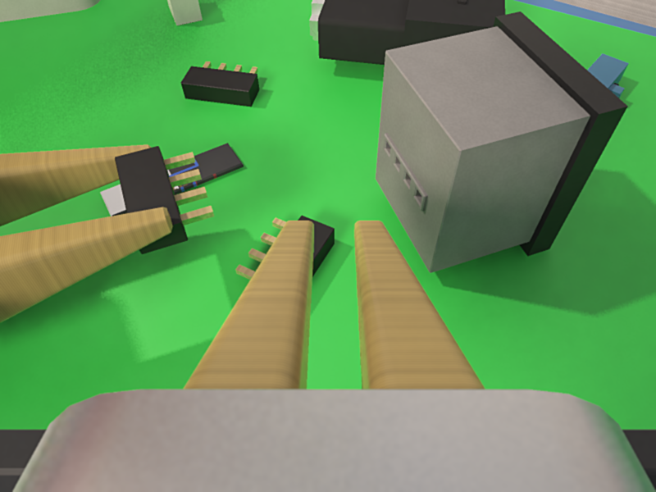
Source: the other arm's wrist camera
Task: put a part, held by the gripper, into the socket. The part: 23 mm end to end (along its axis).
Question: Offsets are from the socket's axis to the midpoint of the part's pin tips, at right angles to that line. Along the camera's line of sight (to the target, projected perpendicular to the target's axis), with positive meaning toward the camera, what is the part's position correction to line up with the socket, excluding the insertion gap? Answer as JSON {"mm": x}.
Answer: {"mm": 5.5}
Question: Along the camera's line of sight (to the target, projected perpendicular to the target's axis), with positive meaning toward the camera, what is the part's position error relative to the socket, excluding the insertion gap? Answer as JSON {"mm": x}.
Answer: {"mm": -5.5}
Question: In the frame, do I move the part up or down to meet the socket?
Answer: down
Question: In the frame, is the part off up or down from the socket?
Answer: up
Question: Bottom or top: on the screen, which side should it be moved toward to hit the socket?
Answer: bottom
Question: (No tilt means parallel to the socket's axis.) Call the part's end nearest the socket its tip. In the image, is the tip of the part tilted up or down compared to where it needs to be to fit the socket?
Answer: up
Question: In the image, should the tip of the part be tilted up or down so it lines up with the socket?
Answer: down
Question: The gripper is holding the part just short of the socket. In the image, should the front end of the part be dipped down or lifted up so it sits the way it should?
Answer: down
